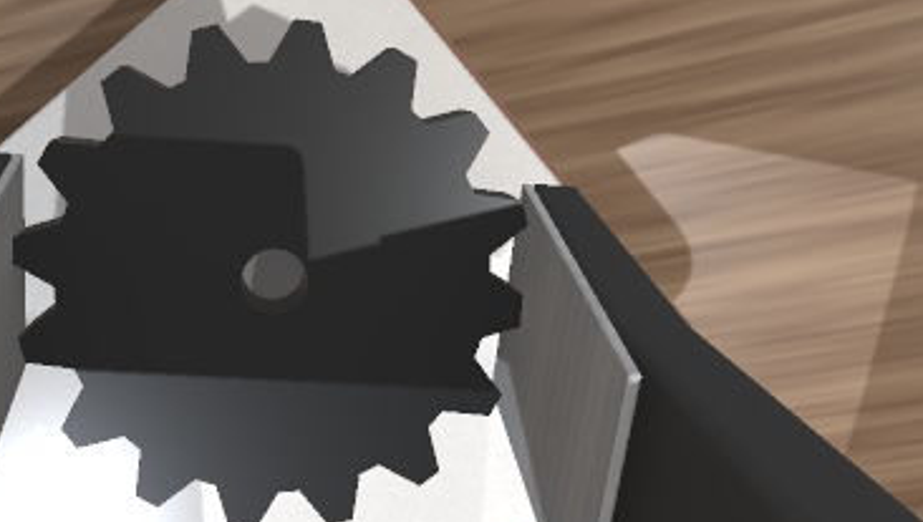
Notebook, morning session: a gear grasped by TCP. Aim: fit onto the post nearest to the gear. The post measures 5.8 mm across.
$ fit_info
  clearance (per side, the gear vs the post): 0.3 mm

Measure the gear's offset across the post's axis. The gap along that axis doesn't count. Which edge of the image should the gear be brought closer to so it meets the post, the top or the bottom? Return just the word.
bottom
